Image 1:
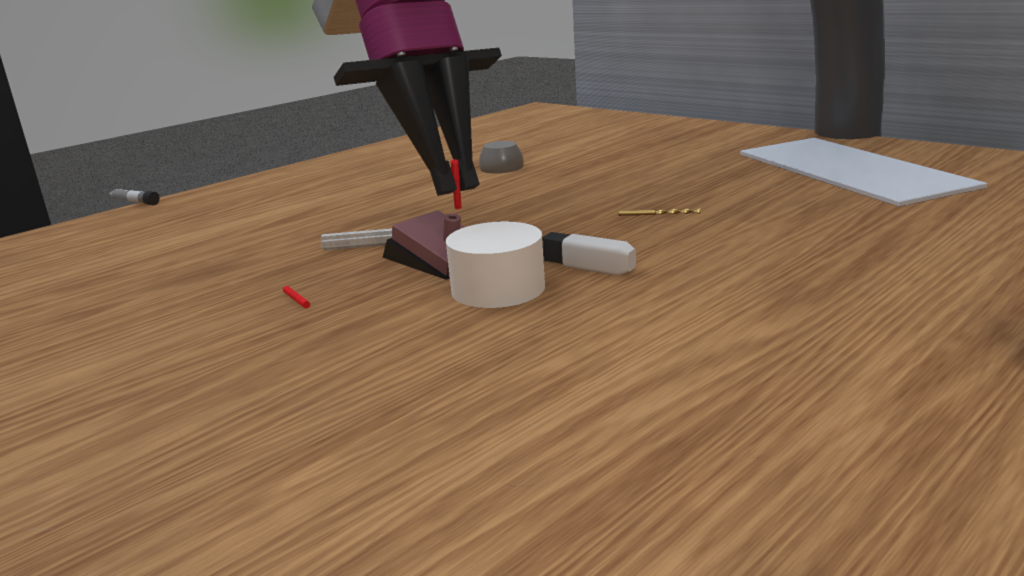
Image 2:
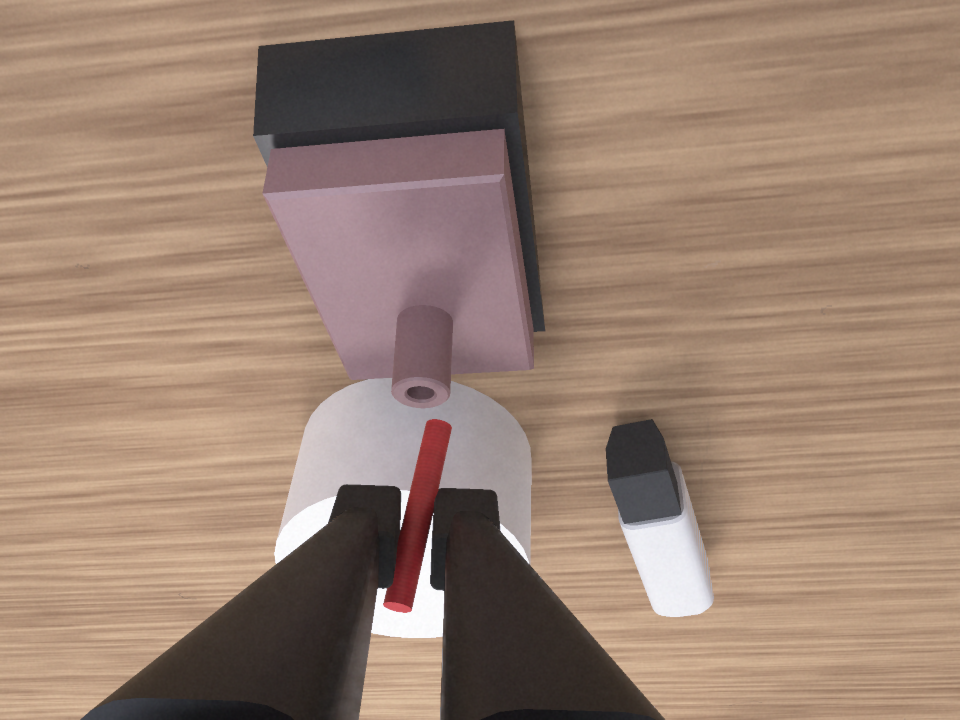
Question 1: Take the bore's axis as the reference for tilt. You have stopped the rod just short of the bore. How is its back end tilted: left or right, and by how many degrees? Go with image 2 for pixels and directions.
Left, 9°
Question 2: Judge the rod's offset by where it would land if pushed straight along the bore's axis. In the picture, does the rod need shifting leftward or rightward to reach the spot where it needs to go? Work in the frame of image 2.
It needs shifting leftward.
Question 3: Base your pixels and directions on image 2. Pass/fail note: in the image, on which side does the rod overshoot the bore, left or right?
Right
